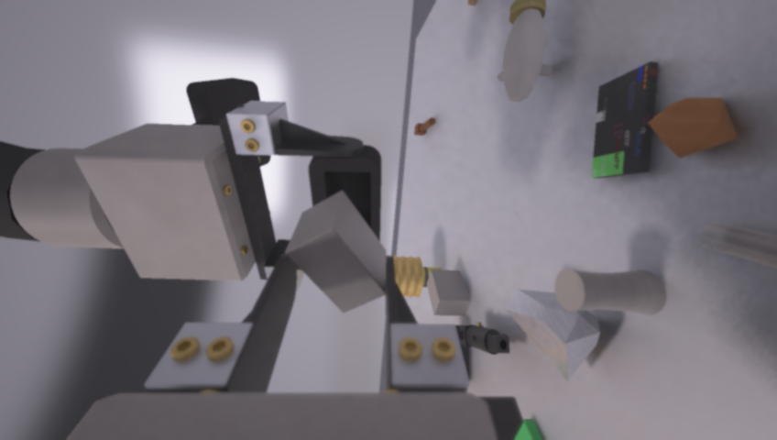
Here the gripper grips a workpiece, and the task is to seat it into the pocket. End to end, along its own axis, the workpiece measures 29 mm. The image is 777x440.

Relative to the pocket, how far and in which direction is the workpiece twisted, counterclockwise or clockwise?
It's twisted 31.5° counterclockwise.
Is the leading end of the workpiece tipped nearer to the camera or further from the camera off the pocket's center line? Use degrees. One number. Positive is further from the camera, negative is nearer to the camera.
+0.8
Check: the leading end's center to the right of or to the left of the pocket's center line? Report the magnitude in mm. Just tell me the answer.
0.7 mm right
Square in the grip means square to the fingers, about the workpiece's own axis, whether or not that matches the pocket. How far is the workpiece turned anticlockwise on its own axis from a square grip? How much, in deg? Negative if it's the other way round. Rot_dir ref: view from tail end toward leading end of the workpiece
+31.5
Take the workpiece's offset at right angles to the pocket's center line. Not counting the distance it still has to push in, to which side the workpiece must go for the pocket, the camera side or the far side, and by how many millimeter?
To the camera side, 2.9 mm.
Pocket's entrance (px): (349, 206)
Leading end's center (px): (346, 231)
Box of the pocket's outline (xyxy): [324, 171, 370, 237]
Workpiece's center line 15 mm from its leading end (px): (342, 252)
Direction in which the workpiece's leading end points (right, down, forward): [-0.02, -0.53, 0.85]
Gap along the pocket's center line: 17.1 mm
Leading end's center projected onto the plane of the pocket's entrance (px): (349, 211)
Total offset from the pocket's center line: 3.0 mm
